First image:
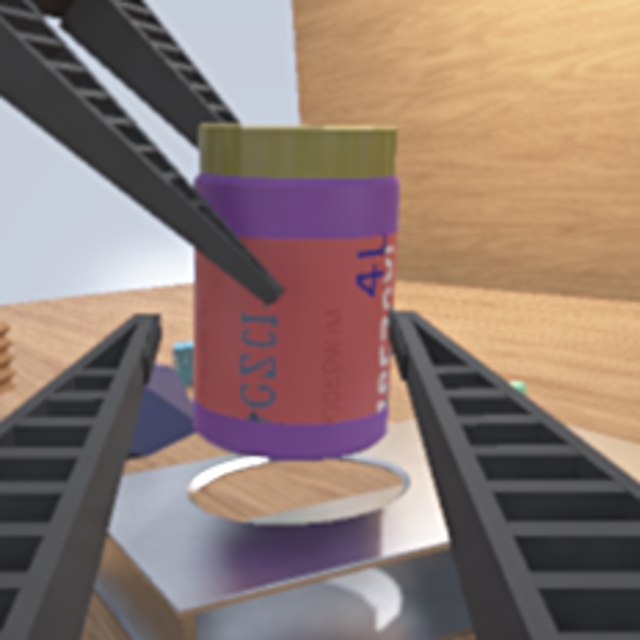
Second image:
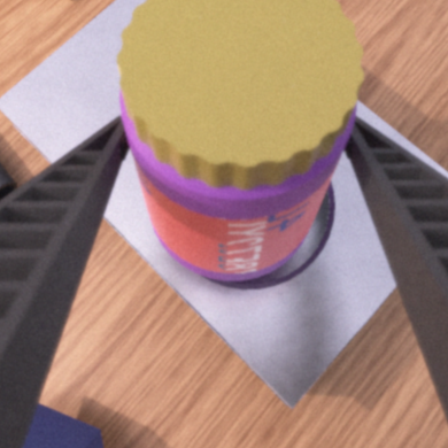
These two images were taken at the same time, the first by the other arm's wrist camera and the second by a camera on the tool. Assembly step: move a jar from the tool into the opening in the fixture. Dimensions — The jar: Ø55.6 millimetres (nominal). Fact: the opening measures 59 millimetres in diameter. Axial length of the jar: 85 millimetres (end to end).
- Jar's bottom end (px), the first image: (289, 430)
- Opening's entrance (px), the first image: (298, 484)
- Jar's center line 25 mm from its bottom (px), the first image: (291, 345)
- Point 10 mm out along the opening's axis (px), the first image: (295, 449)
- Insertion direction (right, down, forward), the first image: [0.08, 0.98, 0.16]
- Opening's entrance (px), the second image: (247, 200)
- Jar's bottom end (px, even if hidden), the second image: (230, 200)
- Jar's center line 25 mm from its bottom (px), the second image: (232, 170)
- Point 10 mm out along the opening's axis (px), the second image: (248, 193)
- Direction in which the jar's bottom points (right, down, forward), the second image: [0.00, 0.47, 0.89]
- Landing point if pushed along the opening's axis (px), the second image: (231, 210)
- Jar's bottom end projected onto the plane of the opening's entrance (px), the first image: (293, 477)

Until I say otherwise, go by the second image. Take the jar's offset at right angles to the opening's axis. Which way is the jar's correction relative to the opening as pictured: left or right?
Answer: Right

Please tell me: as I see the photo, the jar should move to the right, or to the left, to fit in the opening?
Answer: To the right

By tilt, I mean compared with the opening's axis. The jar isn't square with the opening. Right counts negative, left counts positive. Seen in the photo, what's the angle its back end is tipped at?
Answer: -2°

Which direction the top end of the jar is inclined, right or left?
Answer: It is inclined to the right.

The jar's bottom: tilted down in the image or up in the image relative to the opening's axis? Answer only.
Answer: Down

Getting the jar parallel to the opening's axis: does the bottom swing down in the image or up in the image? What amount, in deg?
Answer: 6° up

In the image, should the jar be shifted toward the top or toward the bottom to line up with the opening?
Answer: Toward the top

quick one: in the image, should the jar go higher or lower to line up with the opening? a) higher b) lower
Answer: a
